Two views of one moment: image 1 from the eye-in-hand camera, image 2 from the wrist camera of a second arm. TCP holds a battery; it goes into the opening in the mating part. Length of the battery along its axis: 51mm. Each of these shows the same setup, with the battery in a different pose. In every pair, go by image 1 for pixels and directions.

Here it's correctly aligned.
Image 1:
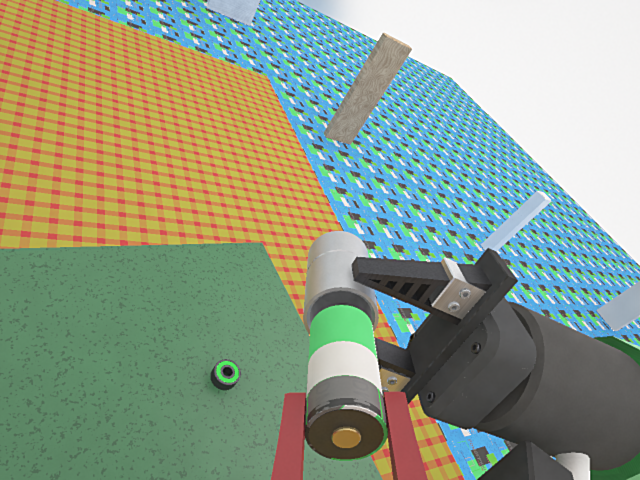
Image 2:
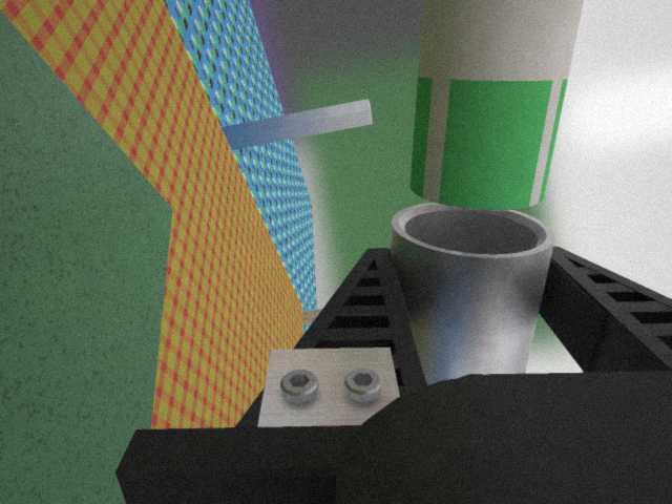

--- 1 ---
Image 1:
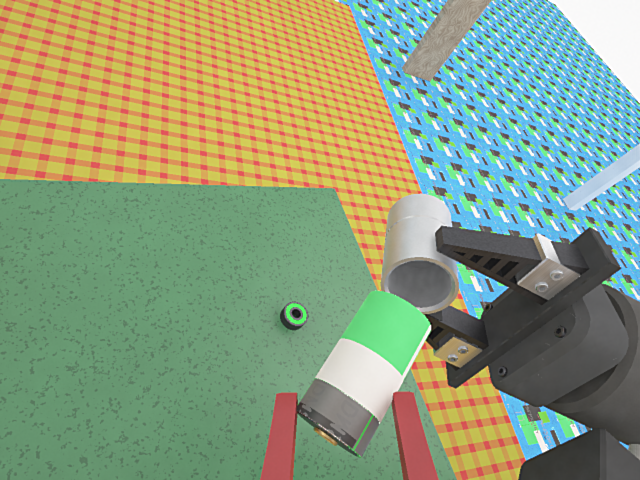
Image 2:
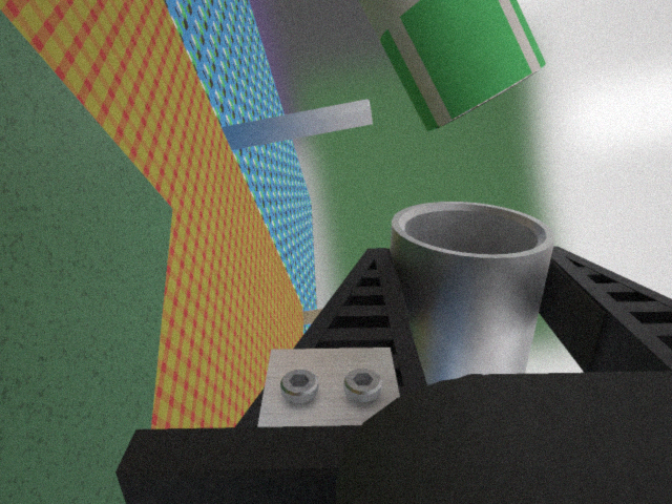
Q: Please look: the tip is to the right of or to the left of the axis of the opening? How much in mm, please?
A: Left, 7.5 mm
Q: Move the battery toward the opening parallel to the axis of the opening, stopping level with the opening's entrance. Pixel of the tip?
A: (401, 270)
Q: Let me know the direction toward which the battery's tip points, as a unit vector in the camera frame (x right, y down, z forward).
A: [0.55, -0.74, 0.39]

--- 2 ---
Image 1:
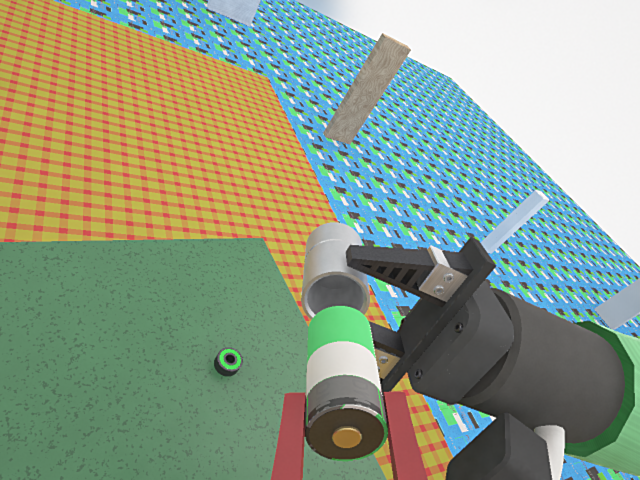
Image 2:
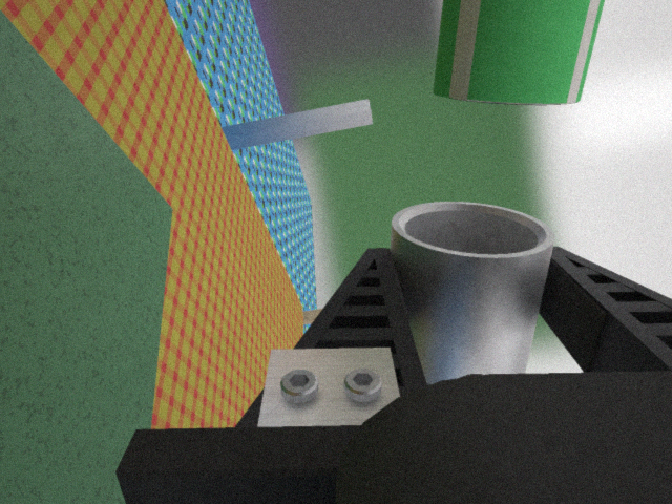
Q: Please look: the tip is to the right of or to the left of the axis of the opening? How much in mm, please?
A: Right, 1.1 mm
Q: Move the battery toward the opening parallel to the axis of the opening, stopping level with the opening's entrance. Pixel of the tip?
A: (337, 295)
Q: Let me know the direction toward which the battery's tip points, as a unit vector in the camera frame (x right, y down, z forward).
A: [-0.01, -0.46, 0.89]

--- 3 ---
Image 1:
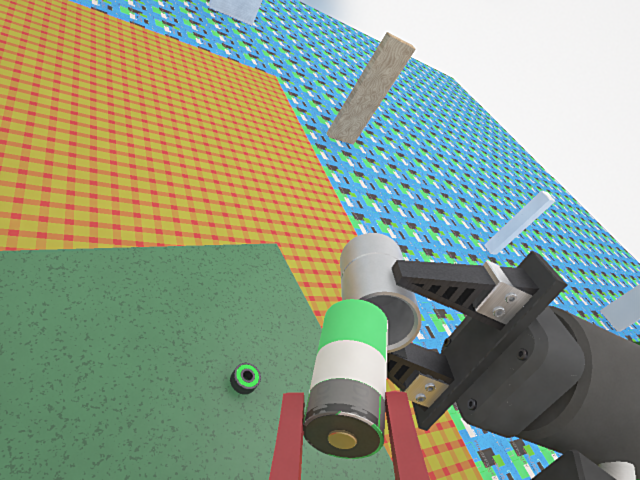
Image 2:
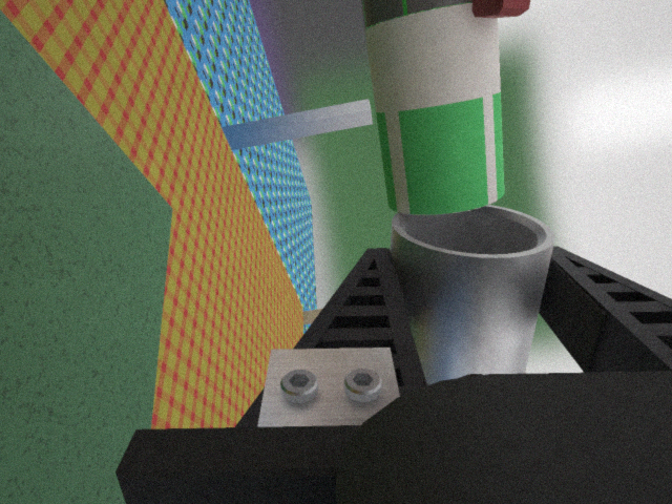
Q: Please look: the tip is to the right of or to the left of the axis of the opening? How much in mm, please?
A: Left, 10.7 mm
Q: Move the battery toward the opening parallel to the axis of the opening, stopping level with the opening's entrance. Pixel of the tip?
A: (355, 318)
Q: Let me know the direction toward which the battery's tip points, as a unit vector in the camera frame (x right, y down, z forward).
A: [0.15, -0.56, 0.81]

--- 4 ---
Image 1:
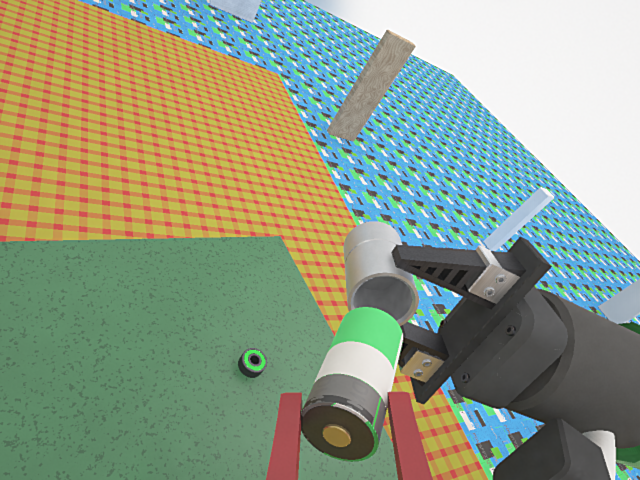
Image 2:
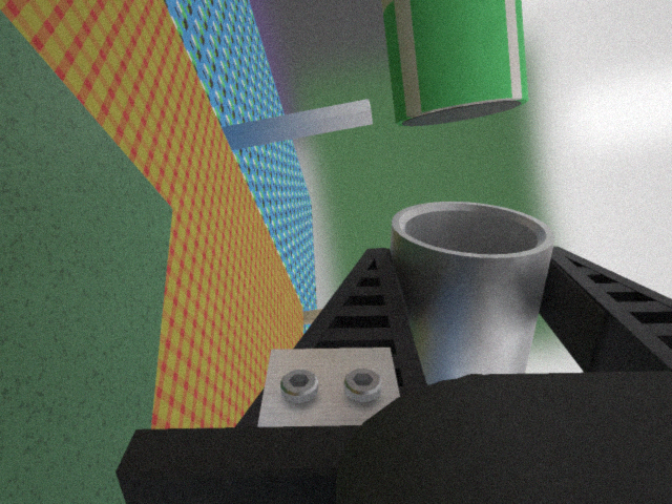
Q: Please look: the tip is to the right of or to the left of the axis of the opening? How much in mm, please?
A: Left, 7.1 mm
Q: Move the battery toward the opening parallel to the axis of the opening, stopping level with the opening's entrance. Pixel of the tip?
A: (366, 301)
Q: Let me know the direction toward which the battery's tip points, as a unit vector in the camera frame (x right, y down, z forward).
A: [0.31, -0.45, 0.84]

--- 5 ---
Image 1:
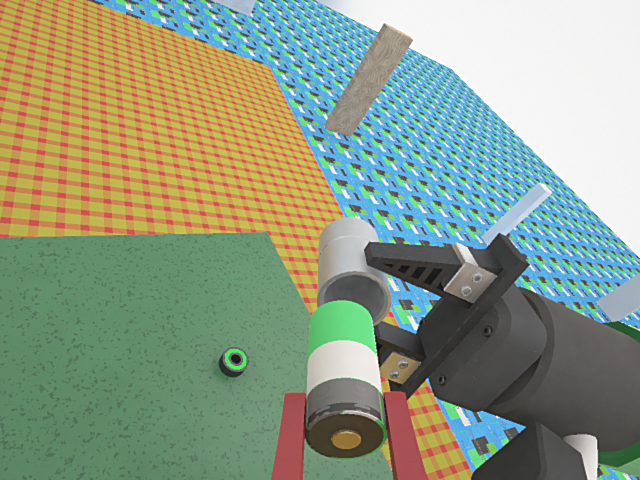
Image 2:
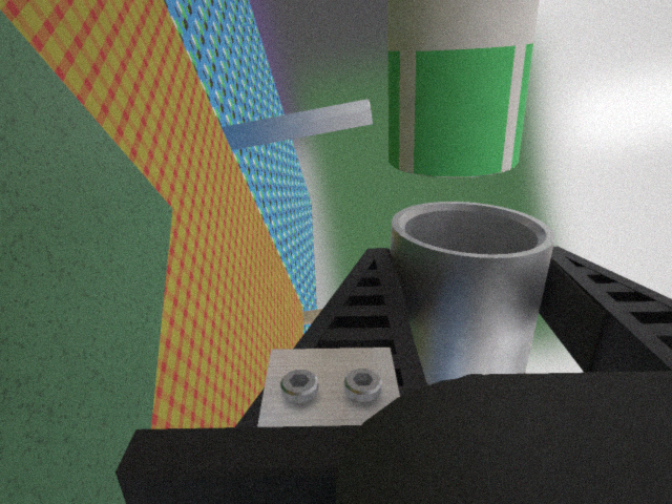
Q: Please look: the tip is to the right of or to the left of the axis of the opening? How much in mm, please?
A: Left, 6.2 mm
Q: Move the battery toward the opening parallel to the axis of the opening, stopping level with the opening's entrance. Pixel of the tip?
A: (339, 304)
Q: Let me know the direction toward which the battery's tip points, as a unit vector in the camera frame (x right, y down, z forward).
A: [0.01, -0.54, 0.84]
